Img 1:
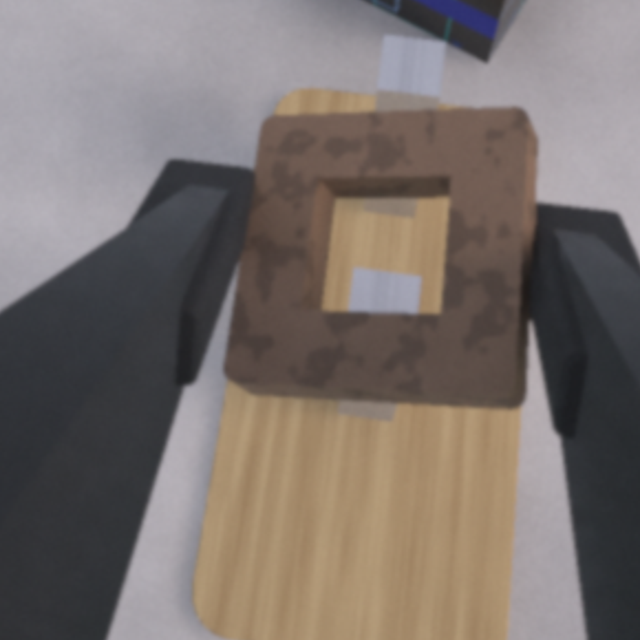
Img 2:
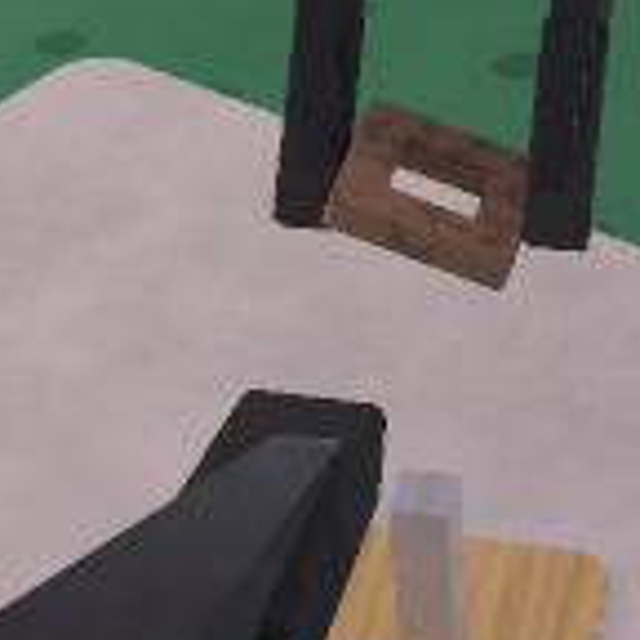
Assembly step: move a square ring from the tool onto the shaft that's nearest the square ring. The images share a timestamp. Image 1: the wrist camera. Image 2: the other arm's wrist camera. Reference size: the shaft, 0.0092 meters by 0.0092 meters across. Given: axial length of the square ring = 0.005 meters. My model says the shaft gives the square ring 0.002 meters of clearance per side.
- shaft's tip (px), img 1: [383, 304]
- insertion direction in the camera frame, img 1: [0.02, 0.46, 0.89]
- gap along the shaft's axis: 46.1 mm
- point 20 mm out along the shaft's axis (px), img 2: [418, 391]
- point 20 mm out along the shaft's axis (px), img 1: [393, 254]
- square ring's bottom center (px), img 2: [429, 206]
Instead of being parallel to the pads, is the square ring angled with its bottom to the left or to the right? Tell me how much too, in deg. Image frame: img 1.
19.4° right
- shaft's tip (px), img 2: [424, 492]
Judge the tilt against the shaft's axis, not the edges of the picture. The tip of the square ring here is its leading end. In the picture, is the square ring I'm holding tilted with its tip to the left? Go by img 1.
No
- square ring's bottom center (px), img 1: [392, 262]
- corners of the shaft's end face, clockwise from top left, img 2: [402, 469], [460, 475], [447, 516], [388, 509]
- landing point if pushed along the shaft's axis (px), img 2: [441, 449]
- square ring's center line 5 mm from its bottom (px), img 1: [377, 244]
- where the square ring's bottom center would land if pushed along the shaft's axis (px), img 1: [370, 379]
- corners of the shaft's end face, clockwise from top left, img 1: [353, 267], [421, 276], [414, 343], [345, 333]
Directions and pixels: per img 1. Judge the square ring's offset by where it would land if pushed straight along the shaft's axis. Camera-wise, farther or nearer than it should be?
Nearer
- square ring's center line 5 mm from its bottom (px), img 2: [440, 179]
